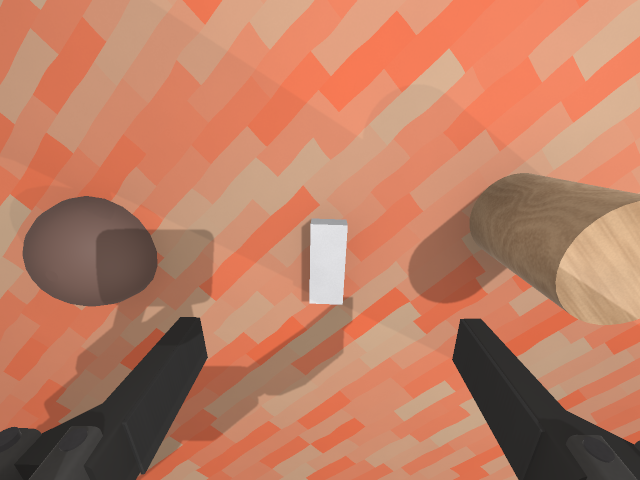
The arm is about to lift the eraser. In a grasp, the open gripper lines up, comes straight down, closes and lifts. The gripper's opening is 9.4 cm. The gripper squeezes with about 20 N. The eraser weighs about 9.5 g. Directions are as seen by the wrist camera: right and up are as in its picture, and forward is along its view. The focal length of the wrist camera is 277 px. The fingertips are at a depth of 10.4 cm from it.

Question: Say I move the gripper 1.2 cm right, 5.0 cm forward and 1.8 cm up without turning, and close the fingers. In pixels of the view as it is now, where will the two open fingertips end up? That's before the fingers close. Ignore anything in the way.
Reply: [262, 274] and [432, 274]

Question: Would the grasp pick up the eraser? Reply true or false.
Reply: false

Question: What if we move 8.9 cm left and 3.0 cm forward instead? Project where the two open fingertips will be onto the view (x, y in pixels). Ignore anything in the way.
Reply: [48, 316] and [239, 317]

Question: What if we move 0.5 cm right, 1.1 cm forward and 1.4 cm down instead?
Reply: [227, 362] and [455, 364]

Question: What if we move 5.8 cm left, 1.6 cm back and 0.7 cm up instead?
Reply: [2, 334] and [295, 337]

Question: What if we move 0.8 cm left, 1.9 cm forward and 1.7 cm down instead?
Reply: [203, 361] and [415, 363]
